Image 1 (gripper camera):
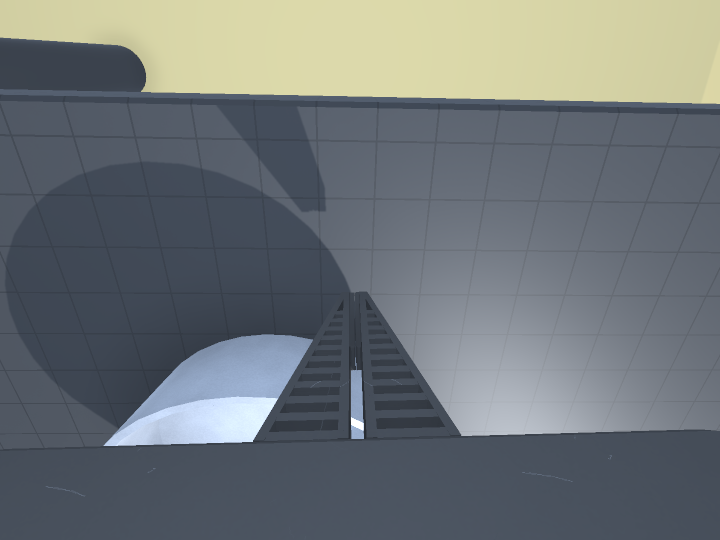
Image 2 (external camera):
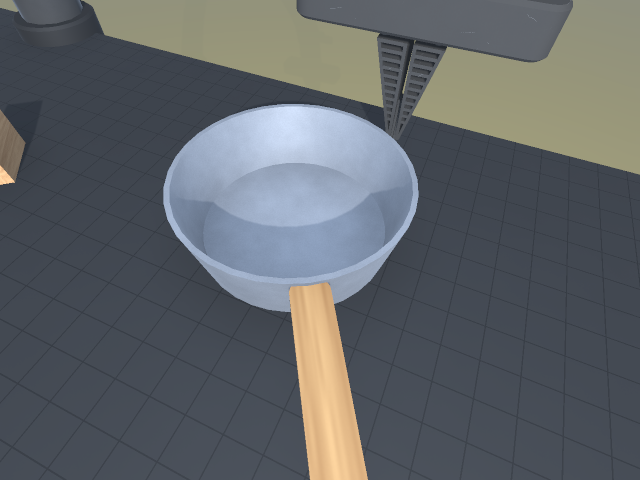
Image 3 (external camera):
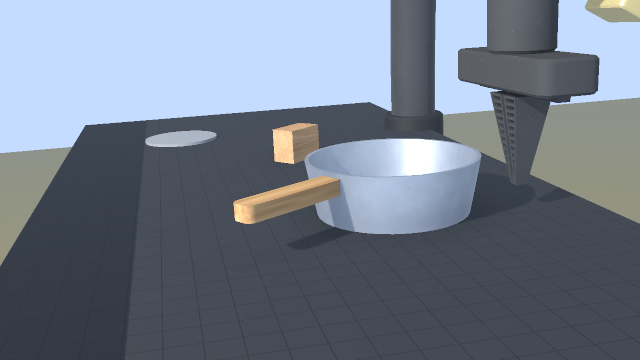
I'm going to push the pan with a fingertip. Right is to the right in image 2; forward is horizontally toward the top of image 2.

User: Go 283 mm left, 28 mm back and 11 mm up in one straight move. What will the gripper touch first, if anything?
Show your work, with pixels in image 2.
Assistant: Path of the gripper's tip: (393, 135) to (27, 139)
Height above the table: 25 mm to 35 mm
After 34 mm, a finger hits the pan at (349, 113).
Answer: The pan
